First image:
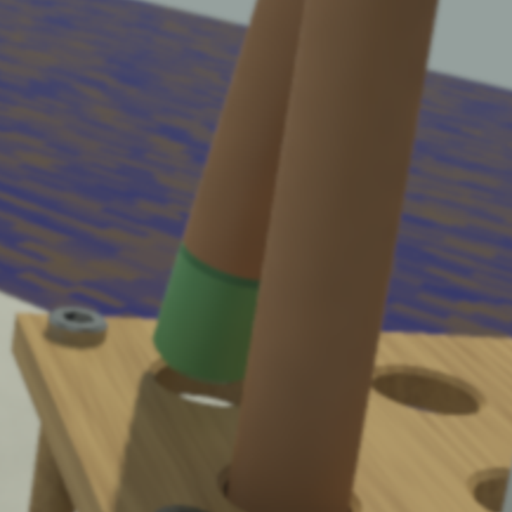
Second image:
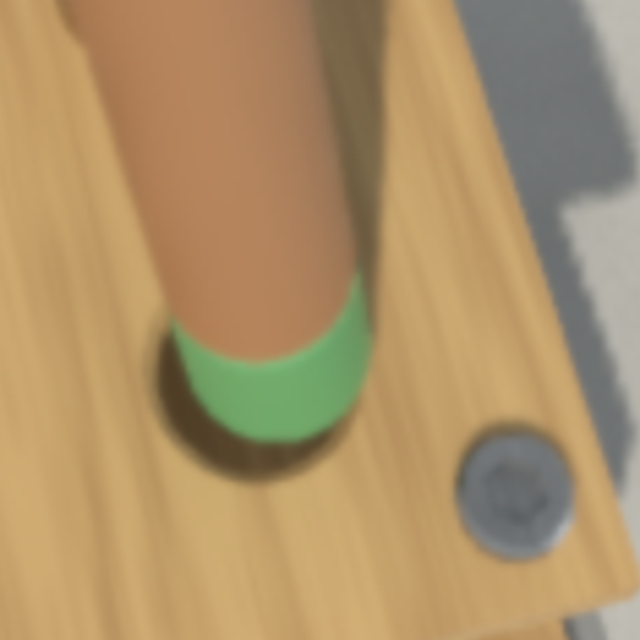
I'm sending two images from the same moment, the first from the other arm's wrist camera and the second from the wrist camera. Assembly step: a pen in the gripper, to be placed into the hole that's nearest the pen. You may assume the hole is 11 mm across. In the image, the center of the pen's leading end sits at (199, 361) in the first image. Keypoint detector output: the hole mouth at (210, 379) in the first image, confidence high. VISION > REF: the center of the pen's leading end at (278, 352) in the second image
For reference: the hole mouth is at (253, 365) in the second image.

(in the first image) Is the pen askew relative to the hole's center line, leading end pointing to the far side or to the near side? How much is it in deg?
Far side, 5°
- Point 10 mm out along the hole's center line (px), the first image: (225, 284)
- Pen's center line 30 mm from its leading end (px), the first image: (288, 84)
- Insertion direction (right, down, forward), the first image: [-0.12, 0.98, 0.18]
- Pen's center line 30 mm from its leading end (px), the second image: (217, 106)
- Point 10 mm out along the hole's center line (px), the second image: (259, 314)
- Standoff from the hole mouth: 1.8 mm
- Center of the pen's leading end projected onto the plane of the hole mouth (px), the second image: (277, 360)
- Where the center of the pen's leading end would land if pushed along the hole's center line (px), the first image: (196, 378)

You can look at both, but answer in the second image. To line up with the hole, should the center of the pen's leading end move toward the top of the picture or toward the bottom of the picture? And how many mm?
Down, 0.2 mm
